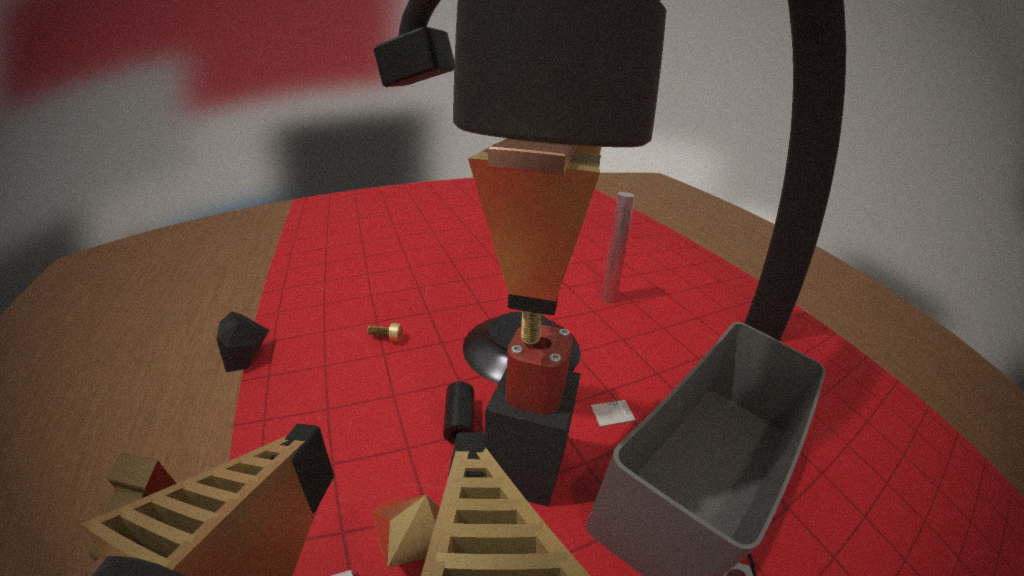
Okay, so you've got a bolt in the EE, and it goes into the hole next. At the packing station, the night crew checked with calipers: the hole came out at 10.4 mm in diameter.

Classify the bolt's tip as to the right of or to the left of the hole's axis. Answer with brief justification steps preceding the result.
Tip at (530, 337), hole at (541, 343)
Gap along the axis ≈ 3.9 mm
Pushed straight in, it lands at (530, 343)
Its miss has a component of 11.5 px to the left
Scale that way ≈ 1.95 px/mm
Offset = 11.5 / 1.95 = 5.9 mm
Answer: Left
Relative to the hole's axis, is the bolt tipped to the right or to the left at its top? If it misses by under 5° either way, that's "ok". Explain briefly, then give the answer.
Tip at (530, 337)
10 mm back along its center line: (531, 322)
If it were straight, that would be at (532, 321)
The difference has a component of 0.3 px to the left
At about 2.03 px/mm, that's 0.3 / 2.03 = 0.1 mm
Its top leans asin(0.1 / 10) = 1° that way, so its tip points to the right
Answer: ok
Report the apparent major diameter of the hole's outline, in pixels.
20
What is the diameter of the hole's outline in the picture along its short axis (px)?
12
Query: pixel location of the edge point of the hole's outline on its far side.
(542, 337)
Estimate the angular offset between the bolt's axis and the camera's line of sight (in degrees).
48
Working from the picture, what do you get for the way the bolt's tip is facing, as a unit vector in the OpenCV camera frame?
[-0.03, 0.80, 0.60]
